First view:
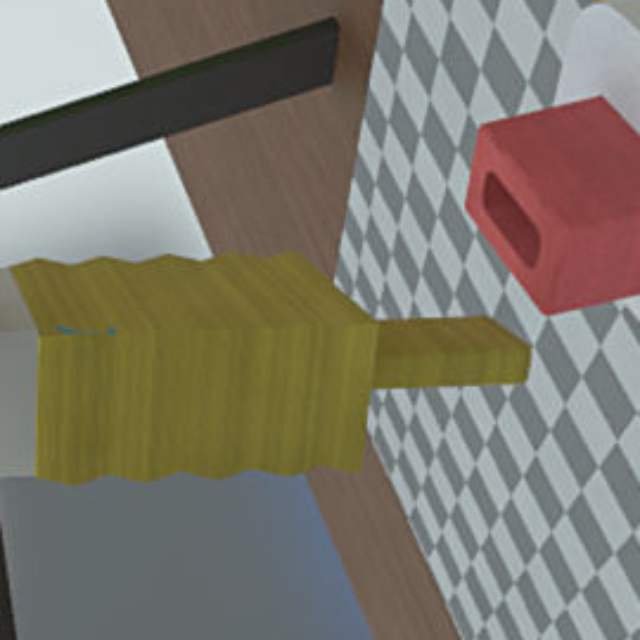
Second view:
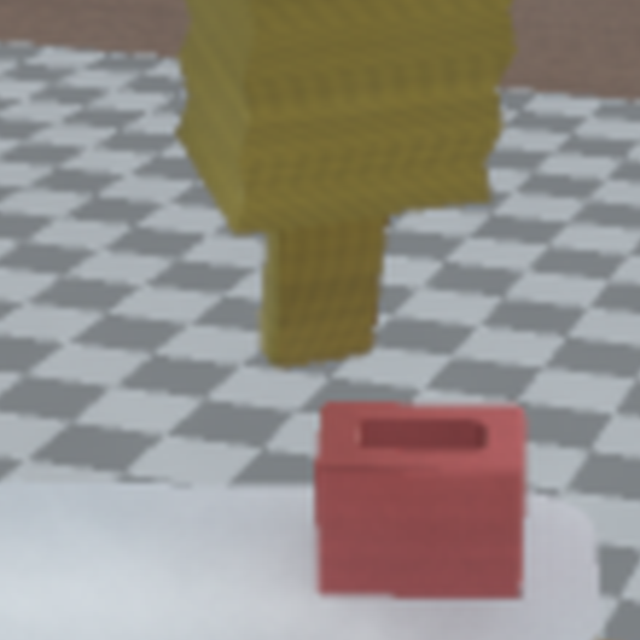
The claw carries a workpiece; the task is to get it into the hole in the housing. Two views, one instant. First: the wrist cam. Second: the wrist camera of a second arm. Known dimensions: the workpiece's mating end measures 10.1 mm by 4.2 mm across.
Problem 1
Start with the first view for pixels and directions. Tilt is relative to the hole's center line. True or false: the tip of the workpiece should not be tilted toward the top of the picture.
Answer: False
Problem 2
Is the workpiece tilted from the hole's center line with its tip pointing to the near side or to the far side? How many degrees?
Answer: far side, 4 degrees
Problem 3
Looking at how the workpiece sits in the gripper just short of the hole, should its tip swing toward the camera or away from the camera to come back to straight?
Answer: Its tip should swing 4° toward the camera.
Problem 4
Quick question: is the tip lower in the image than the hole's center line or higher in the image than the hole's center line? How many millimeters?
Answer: lower, 13 mm
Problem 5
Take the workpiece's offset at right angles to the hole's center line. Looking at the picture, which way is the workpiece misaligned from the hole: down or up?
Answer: Down
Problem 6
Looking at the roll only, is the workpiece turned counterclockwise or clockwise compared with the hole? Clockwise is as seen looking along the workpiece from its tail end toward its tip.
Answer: counterclockwise
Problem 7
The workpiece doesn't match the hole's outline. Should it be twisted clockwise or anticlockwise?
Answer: clockwise
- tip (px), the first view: (506, 349)
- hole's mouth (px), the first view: (510, 219)
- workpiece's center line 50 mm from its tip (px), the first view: (17, 366)
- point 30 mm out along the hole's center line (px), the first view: (224, 287)
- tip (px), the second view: (315, 349)
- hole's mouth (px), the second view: (422, 434)
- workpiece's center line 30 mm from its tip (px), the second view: (344, 43)
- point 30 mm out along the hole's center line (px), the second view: (426, 97)
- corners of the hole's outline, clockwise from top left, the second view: (357, 417), (487, 420), (488, 451), (354, 448)
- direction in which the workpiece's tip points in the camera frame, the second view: [-0.11, 0.70, 0.71]
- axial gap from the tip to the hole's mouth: 4 mm
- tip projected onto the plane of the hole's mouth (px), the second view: (316, 387)
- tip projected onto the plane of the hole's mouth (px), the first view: (543, 340)
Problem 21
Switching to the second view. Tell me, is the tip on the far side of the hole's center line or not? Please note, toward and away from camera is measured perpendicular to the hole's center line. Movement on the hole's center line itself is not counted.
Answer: yes
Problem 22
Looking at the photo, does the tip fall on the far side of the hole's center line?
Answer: yes
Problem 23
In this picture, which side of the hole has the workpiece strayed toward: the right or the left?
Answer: It has strayed toward the left.
